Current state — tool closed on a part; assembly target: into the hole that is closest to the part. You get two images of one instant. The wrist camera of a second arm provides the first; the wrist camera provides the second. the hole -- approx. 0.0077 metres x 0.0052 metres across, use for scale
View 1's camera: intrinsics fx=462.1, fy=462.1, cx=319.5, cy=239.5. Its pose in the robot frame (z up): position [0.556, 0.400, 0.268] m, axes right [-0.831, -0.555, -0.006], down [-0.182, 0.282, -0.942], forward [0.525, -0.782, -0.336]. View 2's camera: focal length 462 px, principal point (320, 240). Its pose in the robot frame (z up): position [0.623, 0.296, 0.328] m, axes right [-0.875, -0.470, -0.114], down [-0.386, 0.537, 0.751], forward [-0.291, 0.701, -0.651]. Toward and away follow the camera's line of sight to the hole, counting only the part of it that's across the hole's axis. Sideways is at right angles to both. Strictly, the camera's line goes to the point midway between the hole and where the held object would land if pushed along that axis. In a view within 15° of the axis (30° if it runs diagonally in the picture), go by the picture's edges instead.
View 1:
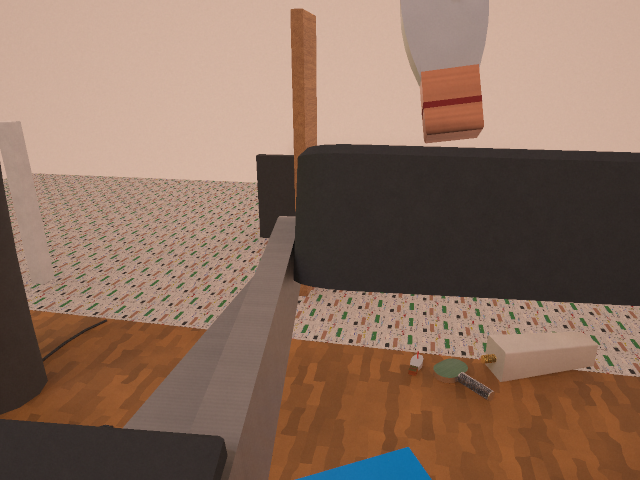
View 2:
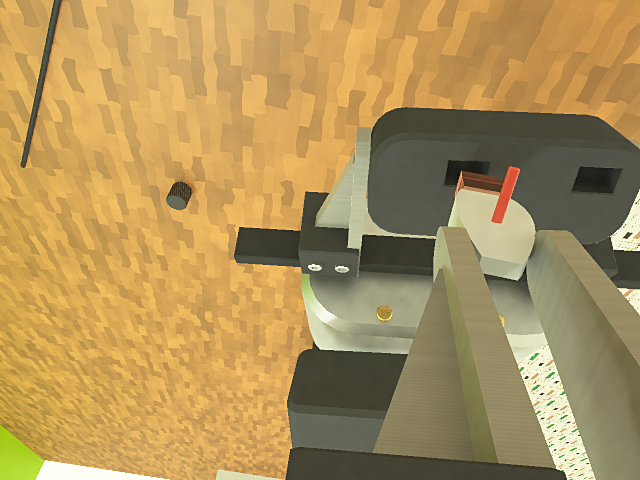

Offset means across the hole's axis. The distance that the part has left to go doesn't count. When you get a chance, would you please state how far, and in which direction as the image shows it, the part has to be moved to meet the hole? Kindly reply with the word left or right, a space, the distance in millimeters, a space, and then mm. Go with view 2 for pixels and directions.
left 1.0 mm
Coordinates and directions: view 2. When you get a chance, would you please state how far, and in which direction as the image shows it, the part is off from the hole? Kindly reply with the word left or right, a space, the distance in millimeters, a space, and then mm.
right 1.0 mm
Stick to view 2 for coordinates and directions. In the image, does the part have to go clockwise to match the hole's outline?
No.
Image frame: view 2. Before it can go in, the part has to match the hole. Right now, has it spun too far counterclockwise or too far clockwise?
clockwise
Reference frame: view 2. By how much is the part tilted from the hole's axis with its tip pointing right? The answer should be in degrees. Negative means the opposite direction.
3
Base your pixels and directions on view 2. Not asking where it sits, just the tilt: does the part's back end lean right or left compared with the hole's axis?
left
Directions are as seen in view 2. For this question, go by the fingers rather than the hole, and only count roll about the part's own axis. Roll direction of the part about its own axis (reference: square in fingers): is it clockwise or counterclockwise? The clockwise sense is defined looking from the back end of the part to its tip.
clockwise
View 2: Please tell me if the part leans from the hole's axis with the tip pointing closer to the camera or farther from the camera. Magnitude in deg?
9 degrees farther
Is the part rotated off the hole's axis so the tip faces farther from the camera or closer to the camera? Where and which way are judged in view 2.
farther
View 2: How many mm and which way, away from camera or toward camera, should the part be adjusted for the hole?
1.5 mm toward the camera.
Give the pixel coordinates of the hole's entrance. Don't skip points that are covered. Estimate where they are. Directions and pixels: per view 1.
(438, 160)
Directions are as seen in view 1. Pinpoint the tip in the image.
(452, 136)
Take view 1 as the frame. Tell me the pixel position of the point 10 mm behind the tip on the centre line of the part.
(446, 64)
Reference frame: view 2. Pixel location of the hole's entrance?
(466, 174)
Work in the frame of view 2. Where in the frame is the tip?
(477, 186)
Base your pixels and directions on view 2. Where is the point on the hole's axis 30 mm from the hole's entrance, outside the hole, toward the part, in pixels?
(504, 268)
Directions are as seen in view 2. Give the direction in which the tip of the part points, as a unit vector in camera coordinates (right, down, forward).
[0.20, -0.45, 0.87]
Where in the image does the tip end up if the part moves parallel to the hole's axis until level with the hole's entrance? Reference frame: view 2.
(474, 178)
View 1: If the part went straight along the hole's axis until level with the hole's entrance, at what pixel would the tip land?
(451, 160)
